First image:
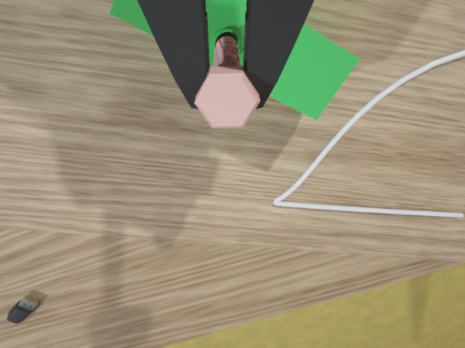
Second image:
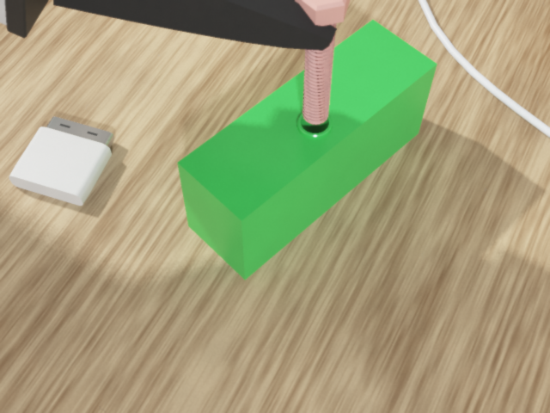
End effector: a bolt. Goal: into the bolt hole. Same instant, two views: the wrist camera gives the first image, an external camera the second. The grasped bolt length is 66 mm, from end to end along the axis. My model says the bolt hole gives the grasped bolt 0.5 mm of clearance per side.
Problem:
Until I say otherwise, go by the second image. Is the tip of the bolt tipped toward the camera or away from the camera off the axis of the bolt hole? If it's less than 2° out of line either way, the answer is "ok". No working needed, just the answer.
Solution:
away
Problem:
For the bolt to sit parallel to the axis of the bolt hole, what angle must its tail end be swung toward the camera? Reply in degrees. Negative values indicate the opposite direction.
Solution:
-4
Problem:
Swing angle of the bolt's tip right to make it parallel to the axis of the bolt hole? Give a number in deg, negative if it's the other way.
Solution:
-1
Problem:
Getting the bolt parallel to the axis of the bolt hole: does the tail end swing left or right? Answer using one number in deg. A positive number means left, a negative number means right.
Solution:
-1
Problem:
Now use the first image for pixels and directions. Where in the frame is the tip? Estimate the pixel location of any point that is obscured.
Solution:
x=226, y=47
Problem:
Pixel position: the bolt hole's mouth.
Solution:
x=227, y=44
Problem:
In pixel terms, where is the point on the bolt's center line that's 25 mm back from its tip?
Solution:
x=226, y=63
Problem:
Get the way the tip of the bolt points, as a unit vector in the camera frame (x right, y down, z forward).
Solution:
[-0.02, -0.54, 0.84]
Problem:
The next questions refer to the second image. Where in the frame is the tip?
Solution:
x=315, y=114
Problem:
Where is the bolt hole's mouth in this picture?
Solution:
x=314, y=122
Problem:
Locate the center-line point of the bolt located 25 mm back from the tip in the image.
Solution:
x=318, y=72
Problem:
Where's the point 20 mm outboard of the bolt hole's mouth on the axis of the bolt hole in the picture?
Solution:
x=317, y=87
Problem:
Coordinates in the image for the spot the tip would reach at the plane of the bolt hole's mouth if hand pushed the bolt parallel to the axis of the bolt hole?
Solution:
x=314, y=123
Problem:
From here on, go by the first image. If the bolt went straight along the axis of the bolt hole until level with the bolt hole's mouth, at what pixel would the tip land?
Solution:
x=225, y=45
